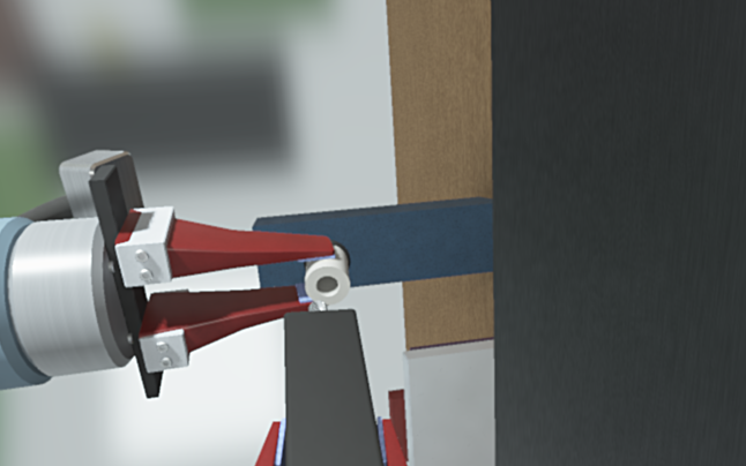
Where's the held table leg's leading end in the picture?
[318, 308]
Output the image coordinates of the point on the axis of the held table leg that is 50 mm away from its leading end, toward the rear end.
[326, 392]
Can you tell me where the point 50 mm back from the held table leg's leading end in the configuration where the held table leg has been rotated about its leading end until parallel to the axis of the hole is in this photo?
[317, 389]
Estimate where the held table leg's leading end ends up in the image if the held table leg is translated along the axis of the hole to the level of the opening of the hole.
[318, 294]
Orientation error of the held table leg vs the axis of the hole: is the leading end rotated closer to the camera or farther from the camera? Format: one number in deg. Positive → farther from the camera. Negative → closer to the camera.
-2
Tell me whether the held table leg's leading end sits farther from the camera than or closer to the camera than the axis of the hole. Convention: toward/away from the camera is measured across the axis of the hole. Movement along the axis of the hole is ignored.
farther
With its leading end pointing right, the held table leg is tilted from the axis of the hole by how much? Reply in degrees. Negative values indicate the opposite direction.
-3
